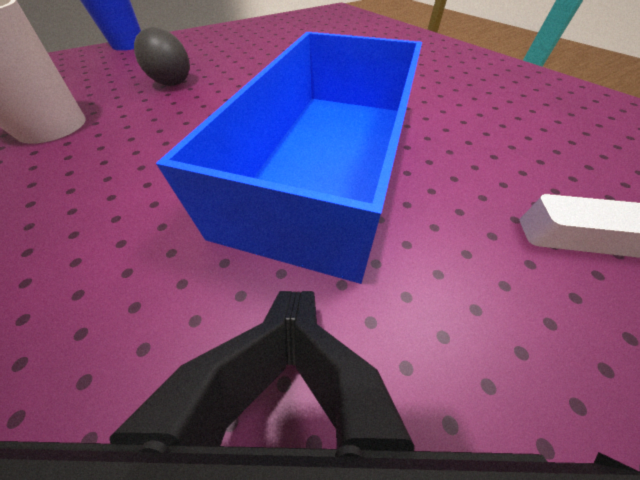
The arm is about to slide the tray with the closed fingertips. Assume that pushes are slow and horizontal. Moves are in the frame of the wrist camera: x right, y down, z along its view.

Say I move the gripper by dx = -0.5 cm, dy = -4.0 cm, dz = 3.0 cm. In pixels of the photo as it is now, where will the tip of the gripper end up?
(293, 228)

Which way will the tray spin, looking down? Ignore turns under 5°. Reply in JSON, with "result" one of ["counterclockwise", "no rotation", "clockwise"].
{"result": "no rotation"}

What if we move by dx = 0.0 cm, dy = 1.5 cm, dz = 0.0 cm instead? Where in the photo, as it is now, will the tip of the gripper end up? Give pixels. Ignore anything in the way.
(297, 344)

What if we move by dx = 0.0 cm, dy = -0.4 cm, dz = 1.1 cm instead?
(299, 298)
